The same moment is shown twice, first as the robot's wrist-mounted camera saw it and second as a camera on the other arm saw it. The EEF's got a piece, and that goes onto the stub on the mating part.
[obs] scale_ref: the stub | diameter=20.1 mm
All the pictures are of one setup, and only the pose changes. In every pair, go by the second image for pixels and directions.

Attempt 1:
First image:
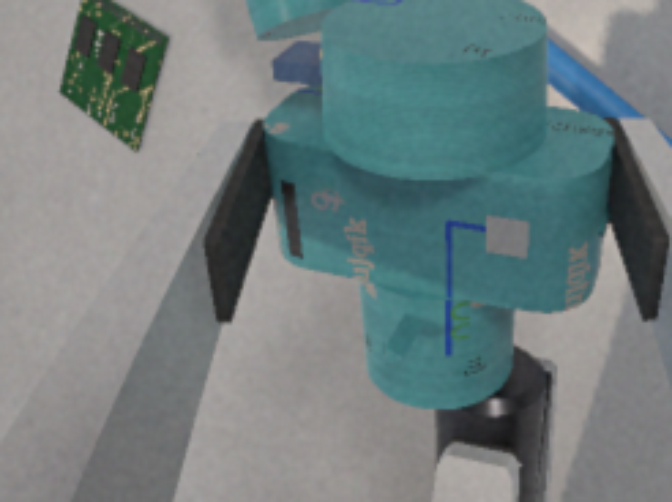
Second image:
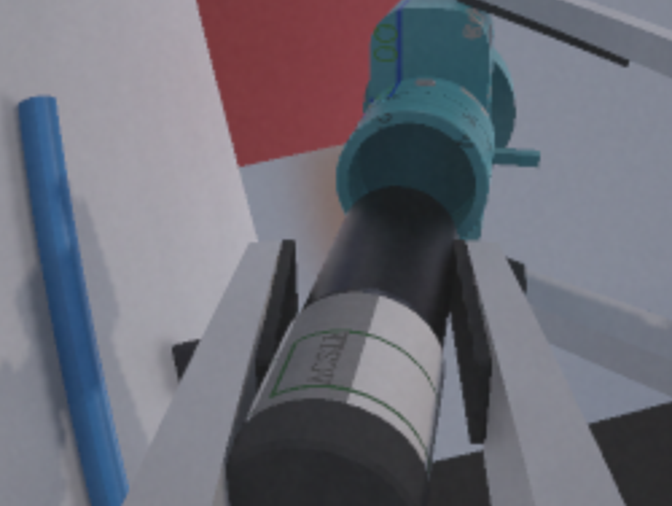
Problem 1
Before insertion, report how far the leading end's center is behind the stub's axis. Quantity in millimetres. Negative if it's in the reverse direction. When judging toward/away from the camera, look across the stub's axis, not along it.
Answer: -9

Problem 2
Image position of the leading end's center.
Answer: (411, 185)

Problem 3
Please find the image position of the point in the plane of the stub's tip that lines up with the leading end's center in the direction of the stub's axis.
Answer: (410, 187)

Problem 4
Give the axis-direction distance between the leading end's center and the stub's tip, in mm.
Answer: 1

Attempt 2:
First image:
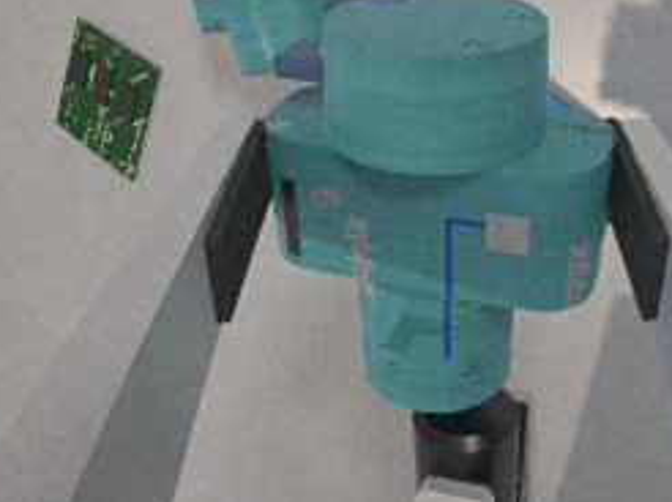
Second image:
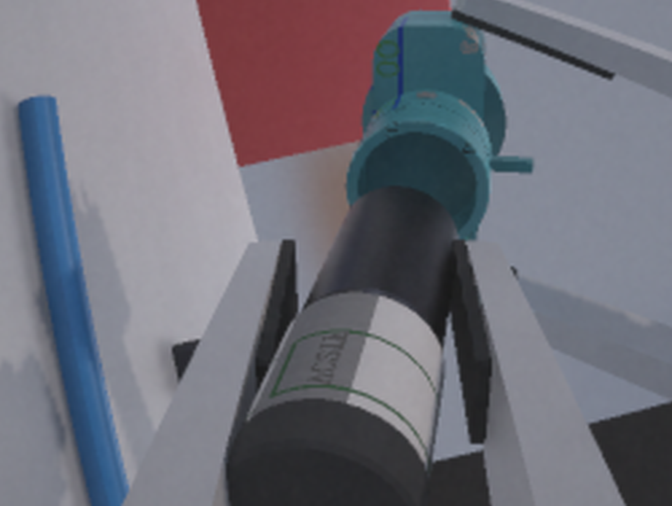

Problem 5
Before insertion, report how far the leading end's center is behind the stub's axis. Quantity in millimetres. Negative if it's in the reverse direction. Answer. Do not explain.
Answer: -5

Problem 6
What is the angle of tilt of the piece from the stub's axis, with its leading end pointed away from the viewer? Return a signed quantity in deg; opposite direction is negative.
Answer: -1.4

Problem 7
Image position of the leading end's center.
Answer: (417, 190)

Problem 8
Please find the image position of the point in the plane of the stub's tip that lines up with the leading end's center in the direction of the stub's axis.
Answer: (410, 212)

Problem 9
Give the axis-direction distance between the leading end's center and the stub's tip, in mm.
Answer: 11

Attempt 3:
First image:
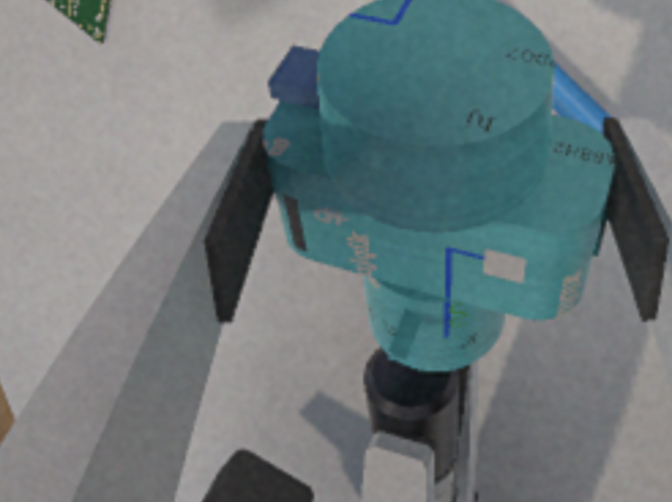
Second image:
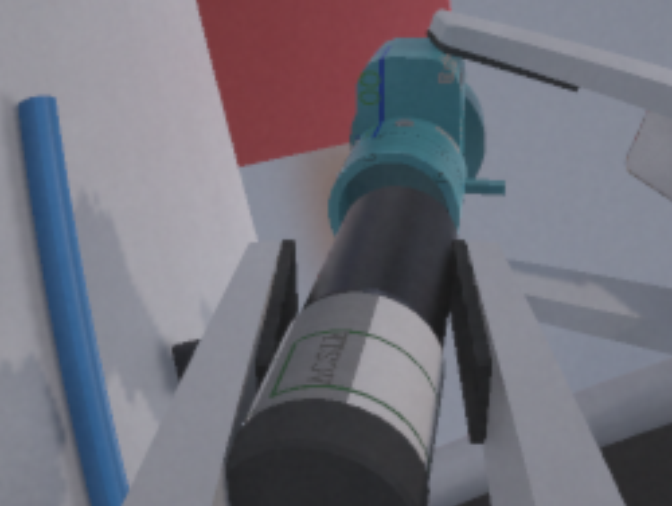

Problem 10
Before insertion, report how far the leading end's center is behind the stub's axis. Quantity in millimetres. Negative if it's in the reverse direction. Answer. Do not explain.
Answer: 5

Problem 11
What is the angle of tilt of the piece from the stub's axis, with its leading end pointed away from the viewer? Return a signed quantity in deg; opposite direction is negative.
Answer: 0.0

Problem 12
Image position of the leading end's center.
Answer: (393, 215)

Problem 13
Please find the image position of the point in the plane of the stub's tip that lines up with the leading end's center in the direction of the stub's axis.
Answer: (378, 259)

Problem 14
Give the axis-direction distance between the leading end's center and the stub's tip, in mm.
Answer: 20
